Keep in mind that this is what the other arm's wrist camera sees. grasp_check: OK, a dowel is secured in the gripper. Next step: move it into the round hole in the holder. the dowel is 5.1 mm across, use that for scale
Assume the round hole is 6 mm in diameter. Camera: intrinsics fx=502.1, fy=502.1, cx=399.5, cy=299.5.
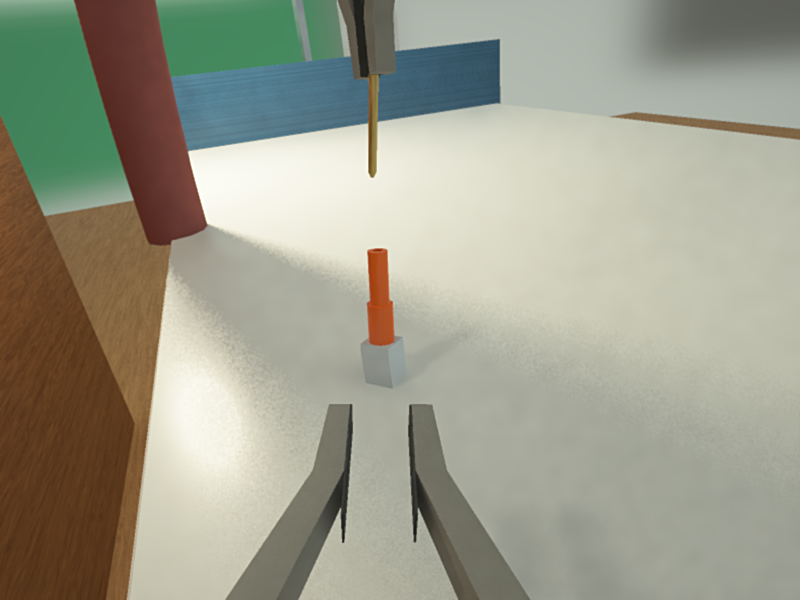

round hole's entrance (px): [377, 250]
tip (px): [372, 177]
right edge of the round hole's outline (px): [382, 250]
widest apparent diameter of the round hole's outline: 10 px
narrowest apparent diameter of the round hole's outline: 2 px
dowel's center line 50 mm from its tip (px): [373, 80]
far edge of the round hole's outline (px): [377, 249]
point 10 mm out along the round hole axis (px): [376, 233]
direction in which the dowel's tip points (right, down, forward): [-0.04, 0.92, 0.40]
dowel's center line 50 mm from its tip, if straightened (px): [367, 80]
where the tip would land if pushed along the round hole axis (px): [375, 250]
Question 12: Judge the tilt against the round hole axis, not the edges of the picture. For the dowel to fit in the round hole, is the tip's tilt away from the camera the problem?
Yes
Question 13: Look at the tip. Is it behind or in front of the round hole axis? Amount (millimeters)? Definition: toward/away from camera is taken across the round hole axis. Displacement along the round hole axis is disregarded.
Unclear from this view: probably between 4.0 mm in front and 7.0 mm behind. A closer look or another angle would help.
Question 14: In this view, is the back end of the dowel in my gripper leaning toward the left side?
No
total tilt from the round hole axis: 6°
